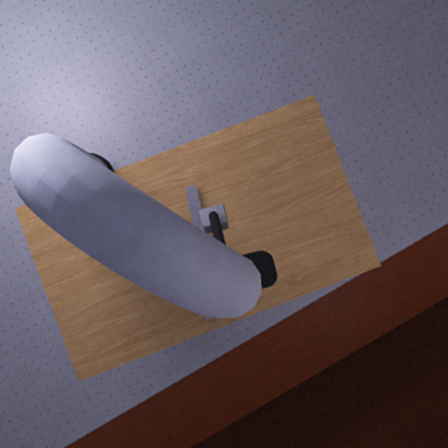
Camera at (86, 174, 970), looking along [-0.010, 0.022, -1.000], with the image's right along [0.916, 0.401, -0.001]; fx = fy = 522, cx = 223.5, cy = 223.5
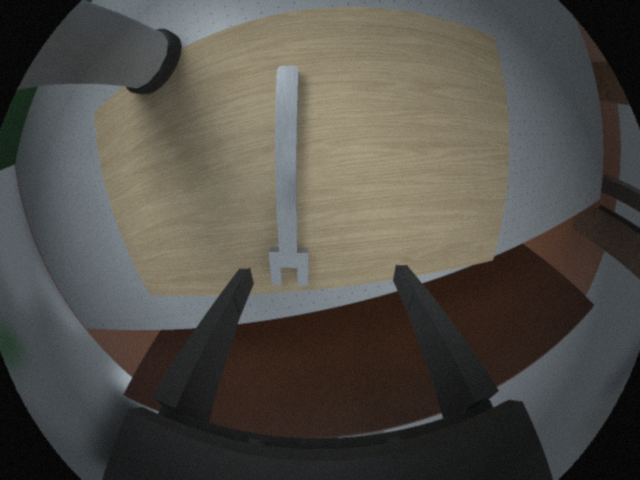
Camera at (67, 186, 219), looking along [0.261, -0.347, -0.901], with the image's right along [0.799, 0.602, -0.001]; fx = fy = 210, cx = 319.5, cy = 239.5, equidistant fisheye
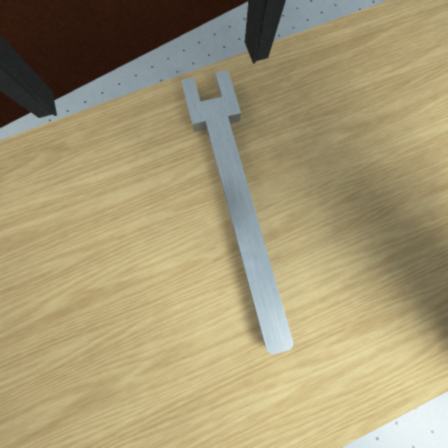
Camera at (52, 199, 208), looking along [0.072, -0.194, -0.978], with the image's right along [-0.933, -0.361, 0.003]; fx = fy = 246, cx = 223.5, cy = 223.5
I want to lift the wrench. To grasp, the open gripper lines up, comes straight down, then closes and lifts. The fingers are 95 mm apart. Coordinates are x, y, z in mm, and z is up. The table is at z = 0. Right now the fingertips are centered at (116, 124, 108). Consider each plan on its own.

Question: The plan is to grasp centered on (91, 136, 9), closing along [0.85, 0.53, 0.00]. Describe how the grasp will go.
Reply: It's held firmly, and lifts cleanly.

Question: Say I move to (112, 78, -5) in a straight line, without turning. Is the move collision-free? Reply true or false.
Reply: false

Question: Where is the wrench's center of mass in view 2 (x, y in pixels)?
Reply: (286, 195)

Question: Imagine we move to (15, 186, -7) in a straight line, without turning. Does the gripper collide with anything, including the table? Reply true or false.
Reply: true
